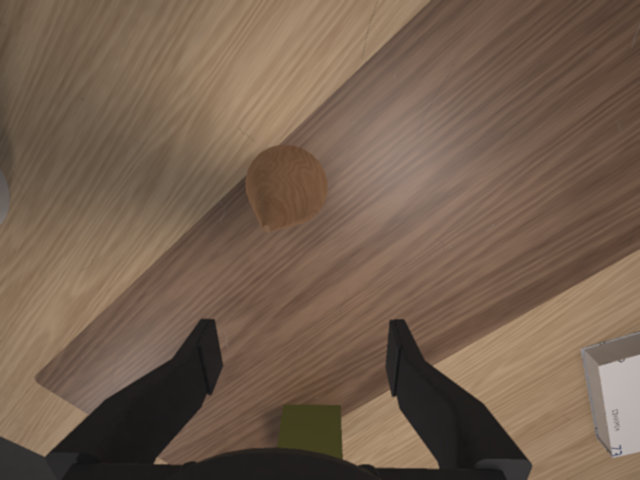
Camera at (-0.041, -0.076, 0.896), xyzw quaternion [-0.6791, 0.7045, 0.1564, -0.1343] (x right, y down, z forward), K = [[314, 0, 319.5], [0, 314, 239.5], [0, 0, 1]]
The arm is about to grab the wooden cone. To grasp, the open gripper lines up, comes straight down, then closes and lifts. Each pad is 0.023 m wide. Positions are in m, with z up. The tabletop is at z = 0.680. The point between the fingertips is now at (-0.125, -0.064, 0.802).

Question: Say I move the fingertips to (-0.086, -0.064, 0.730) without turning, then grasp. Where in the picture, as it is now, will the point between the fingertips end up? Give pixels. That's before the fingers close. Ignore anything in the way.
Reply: (307, 194)

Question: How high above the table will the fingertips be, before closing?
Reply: 0.050 m

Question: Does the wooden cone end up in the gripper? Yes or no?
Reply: Yes

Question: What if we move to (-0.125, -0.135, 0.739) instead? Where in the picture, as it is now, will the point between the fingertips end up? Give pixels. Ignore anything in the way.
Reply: (438, 261)

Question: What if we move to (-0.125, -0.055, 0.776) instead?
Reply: (288, 303)
